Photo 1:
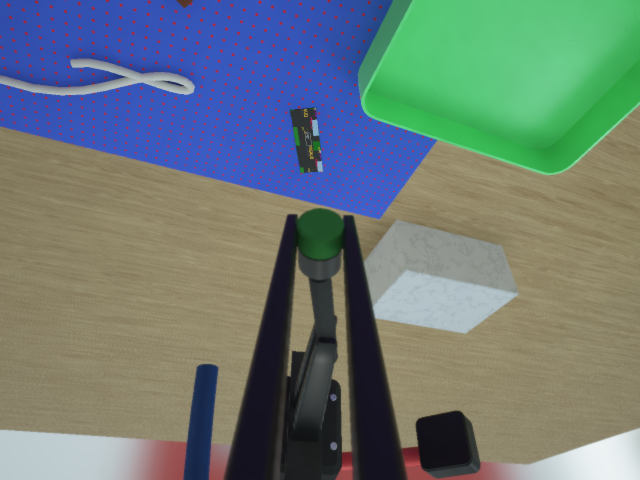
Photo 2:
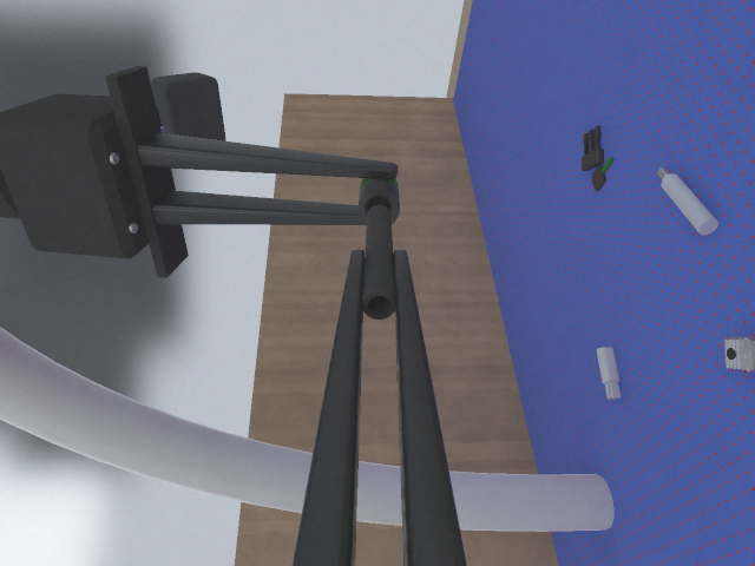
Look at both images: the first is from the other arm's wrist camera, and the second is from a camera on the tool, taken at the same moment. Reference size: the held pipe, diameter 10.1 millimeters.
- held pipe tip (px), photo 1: [319, 273]
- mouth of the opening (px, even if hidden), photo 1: [319, 262]
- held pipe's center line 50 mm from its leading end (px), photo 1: [326, 333]
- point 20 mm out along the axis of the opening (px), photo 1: [319, 290]
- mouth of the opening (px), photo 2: [379, 208]
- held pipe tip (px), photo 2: [379, 216]
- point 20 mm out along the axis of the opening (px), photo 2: [379, 229]
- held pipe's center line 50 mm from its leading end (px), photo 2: [379, 268]
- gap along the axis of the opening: 7.3 mm
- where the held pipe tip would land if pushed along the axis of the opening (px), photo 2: [379, 208]
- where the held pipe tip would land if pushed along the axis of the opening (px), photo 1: [319, 262]
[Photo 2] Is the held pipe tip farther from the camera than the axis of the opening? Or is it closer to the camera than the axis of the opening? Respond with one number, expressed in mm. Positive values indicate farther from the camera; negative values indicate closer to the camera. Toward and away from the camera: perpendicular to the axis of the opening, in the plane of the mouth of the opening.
0.0
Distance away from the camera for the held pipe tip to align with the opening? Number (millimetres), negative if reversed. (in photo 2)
0.0
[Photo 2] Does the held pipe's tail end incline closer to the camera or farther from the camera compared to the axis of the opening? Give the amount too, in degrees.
closer, 5°
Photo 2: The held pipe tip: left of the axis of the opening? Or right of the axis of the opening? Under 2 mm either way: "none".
none
